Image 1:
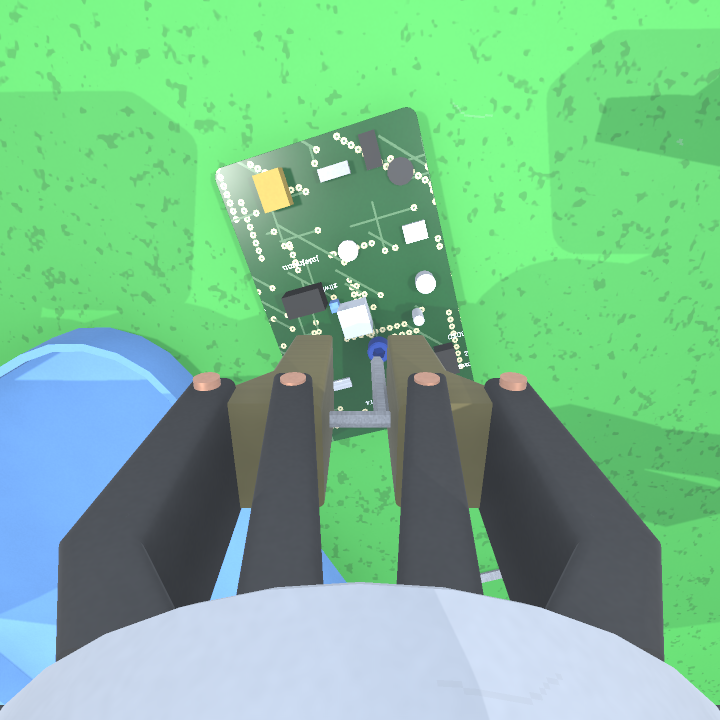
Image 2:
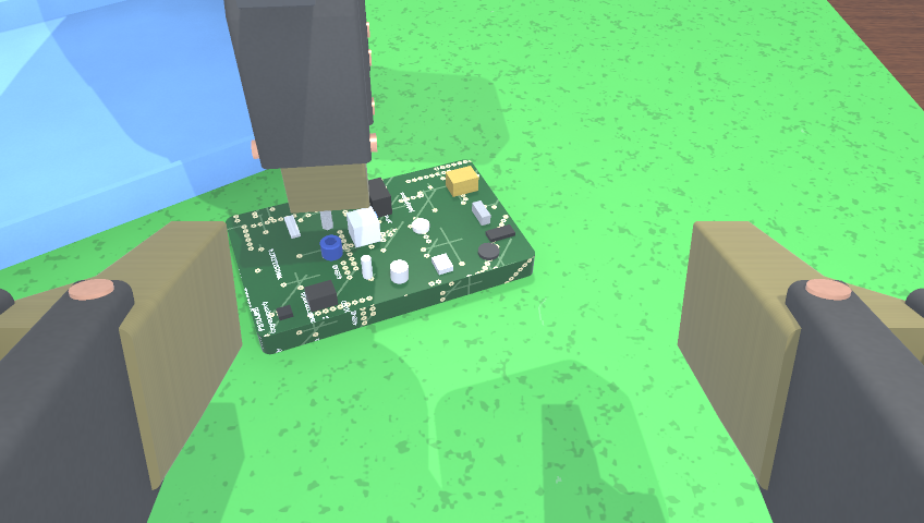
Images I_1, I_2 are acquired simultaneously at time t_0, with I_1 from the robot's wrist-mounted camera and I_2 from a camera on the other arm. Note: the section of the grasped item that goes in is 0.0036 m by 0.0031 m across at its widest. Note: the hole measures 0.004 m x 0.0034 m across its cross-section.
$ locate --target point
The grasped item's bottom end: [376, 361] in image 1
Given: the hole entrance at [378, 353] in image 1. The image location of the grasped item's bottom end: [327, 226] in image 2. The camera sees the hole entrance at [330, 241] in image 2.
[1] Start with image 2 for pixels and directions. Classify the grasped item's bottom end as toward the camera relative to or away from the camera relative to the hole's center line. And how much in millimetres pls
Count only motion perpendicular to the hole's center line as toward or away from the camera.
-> away, 0.6 mm
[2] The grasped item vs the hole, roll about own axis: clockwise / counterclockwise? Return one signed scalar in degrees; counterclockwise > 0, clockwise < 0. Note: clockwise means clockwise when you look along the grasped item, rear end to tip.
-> -16
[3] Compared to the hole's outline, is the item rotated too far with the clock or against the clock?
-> with
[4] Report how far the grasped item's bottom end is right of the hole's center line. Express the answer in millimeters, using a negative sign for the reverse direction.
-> -0.1
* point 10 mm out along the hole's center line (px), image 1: [379, 366]
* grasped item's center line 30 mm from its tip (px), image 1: [381, 413]
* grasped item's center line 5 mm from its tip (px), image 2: [326, 214]
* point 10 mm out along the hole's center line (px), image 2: [326, 217]
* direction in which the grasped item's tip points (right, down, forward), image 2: [-0.02, 0.68, 0.73]
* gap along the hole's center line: 5.7 mm
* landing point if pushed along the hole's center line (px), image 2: [329, 240]
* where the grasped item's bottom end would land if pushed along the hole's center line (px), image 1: [376, 353]
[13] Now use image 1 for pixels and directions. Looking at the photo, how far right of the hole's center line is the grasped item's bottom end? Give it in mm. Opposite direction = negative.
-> -0.6
